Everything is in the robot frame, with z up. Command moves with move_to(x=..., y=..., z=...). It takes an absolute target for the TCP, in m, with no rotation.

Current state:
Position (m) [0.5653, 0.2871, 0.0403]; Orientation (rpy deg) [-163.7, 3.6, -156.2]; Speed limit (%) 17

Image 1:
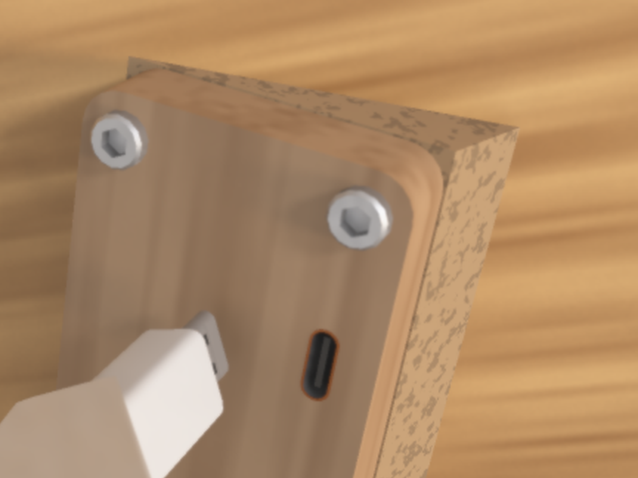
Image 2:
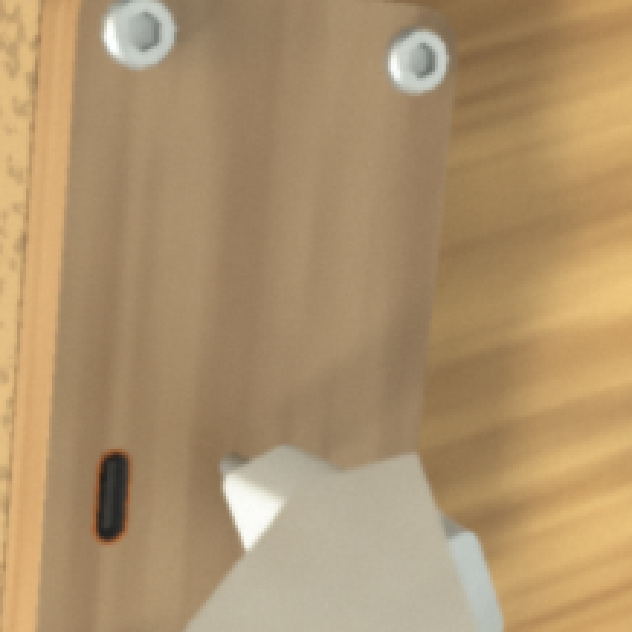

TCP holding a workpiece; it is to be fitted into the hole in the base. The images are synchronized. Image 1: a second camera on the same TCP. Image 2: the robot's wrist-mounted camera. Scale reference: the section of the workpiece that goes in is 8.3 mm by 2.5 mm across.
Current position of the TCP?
[0.5653, 0.2871, 0.0403]
